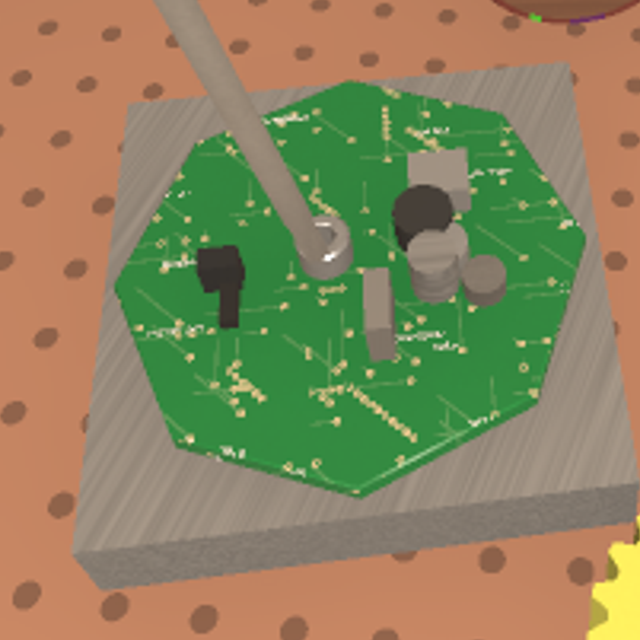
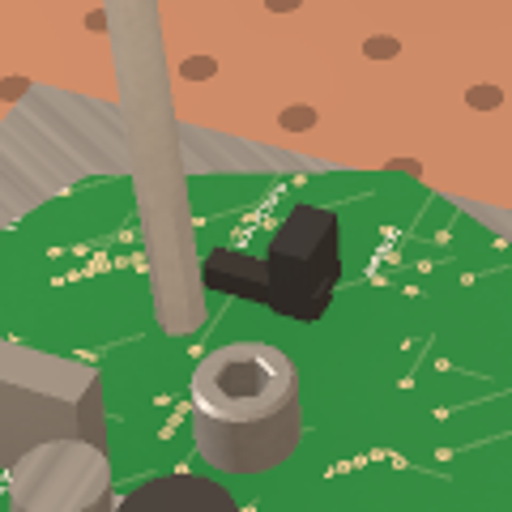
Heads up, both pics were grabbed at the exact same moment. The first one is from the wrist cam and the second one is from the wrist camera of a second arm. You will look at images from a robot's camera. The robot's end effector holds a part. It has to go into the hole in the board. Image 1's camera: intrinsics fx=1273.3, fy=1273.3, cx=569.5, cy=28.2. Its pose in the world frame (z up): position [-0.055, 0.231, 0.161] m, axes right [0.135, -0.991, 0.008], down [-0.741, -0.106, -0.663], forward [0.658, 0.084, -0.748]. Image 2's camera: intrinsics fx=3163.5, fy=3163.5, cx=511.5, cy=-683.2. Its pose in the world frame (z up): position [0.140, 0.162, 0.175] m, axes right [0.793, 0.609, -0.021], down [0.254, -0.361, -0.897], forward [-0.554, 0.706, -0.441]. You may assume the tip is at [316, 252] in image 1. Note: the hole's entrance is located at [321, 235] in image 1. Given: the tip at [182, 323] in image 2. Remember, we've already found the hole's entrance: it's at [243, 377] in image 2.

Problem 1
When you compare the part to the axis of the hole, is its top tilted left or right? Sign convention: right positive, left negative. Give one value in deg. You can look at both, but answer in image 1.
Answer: -6

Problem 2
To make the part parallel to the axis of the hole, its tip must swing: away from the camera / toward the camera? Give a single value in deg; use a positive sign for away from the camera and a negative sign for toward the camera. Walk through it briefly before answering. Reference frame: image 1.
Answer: If it were straight, the part would be seen about 33° from end-on
It's seen about 28° from end-on
Its top leans 33 - 28 = 5° toward the camera, so its tip points away from the camera
Final answer: -5

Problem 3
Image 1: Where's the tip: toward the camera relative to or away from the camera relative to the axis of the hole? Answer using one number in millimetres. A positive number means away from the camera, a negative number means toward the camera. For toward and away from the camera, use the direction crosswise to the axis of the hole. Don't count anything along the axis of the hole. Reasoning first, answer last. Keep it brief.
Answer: Image 1: tip at [316, 252], hole at [321, 235]
Image 2: tip at [182, 323], hole at [243, 377]
Let g be the gap along the axis, d the offset away from image 1's camera, and s the offset to the right in image 1
s ≈ -1.1 mm
In image 1 it looks -1.9 mm out along the axis: 0.56 g + 0.83 d = -1.9
In image 2 it looks 3.8 mm out along the axis: 0.71 g - 0.21 d - 0.67 s = 3.8
Solving: g = 3.0 mm, d = -4.3 mm
Final answer: -4.3
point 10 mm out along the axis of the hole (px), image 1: [310, 191]
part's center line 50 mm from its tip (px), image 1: [192, 30]
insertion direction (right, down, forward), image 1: [-0.01, 0.66, 0.75]
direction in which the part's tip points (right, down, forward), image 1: [0.06, 0.55, 0.83]
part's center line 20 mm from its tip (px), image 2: [139, 60]
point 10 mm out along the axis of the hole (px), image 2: [234, 260]
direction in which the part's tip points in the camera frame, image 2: [0.10, 0.94, 0.32]
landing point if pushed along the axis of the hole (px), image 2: [185, 357]
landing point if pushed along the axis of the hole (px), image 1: [320, 265]
